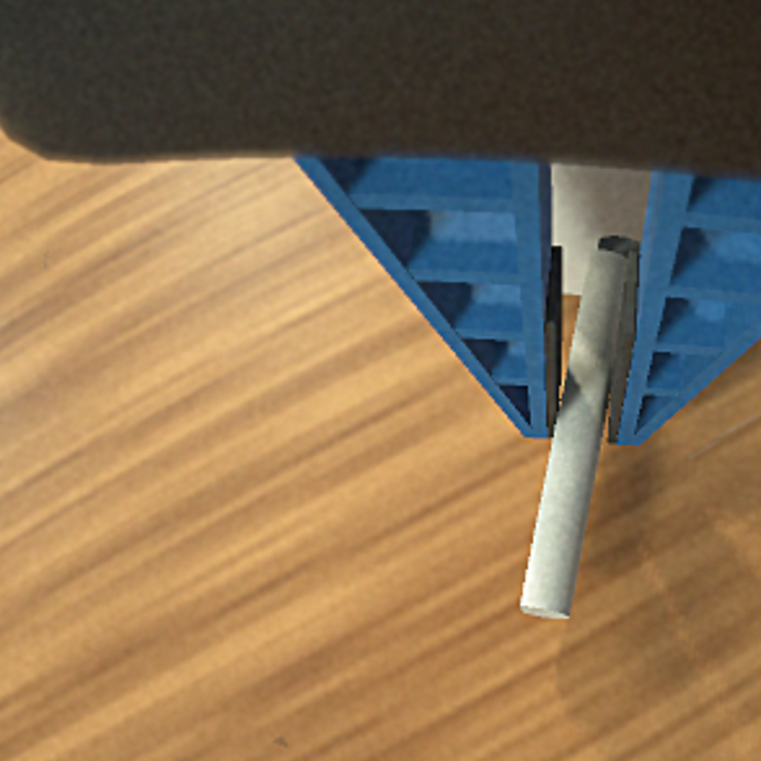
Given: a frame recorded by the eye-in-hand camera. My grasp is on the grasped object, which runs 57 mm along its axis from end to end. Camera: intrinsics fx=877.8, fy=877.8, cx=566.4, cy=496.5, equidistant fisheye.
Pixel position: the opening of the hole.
(616, 253)
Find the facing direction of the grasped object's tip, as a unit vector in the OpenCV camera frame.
[0.18, -0.95, 0.26]
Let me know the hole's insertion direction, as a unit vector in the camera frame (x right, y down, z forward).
[0.08, -0.95, 0.29]
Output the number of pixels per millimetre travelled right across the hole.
6.1
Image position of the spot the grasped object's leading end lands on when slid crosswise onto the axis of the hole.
(616, 263)
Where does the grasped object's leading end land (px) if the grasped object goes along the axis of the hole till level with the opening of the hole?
(606, 255)
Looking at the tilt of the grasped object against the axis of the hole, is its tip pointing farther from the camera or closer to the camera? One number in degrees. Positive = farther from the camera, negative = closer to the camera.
-1
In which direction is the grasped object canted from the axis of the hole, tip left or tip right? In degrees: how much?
6° right
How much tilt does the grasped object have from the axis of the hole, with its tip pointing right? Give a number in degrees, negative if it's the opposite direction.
6
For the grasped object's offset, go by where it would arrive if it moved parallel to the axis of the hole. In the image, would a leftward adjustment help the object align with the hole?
No
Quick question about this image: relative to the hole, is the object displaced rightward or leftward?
It's displaced leftward.
